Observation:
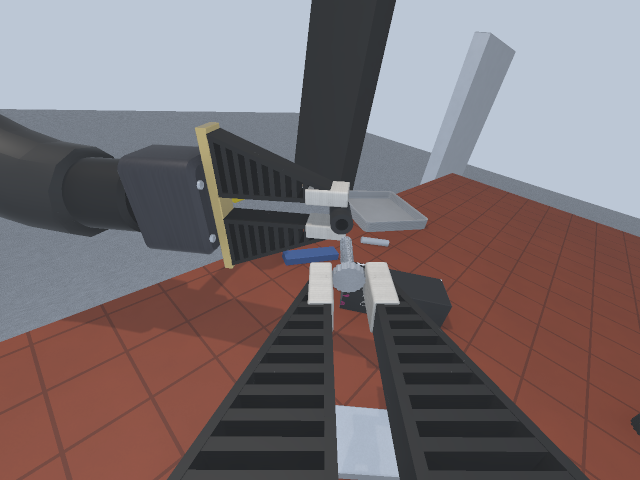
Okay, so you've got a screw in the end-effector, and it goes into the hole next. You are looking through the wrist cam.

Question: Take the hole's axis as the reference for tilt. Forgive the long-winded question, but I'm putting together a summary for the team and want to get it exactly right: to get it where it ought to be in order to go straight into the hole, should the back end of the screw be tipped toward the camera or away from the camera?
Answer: Toward
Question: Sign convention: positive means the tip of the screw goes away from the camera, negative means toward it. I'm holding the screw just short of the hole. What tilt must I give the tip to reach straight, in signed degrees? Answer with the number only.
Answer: 4
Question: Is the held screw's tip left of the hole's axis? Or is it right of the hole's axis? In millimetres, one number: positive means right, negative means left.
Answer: 1.0
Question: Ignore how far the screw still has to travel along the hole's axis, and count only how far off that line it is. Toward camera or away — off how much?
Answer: 1.6 mm away from the camera.
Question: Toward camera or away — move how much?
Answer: 1.6 mm toward the camera.
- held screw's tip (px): [345, 240]
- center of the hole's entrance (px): [341, 224]
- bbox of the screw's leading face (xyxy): [339, 236, 351, 245]
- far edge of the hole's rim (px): [342, 230]
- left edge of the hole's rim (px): [335, 225]
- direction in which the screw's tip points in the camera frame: [0.03, -0.60, 0.80]
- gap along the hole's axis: 13.7 mm
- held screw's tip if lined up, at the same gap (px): [343, 238]
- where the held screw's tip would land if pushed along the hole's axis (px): [343, 227]
